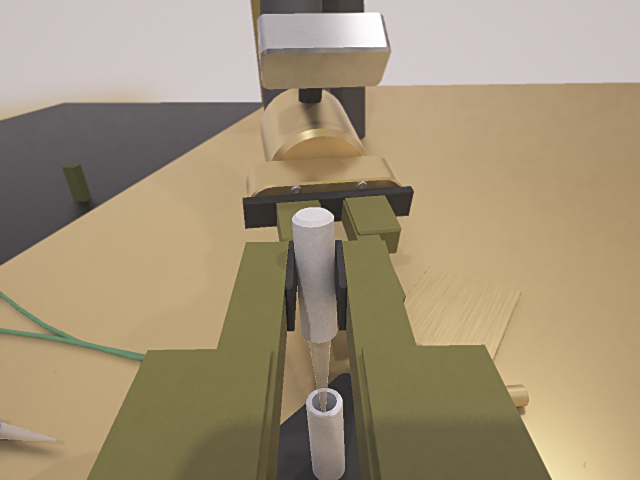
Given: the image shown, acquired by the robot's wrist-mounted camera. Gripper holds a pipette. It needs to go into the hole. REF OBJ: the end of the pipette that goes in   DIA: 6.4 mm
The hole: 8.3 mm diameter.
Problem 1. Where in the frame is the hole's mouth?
(324, 401)
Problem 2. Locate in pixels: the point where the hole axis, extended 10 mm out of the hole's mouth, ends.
(322, 379)
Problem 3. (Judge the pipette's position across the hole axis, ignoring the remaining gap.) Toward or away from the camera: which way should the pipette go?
Away from the camera
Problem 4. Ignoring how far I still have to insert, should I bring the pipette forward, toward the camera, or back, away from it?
I should bring it back.
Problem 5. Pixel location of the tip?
(323, 411)
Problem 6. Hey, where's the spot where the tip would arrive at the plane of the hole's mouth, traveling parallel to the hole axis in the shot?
(324, 426)
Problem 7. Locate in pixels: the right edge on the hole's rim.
(336, 400)
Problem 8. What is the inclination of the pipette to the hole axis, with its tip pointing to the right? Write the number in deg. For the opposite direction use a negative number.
-0.6
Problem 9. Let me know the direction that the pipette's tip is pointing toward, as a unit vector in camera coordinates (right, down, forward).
[0.04, 0.88, 0.47]
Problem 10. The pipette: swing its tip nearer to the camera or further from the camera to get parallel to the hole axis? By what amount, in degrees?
0.6° further
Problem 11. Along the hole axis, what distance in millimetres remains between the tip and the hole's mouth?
6 mm
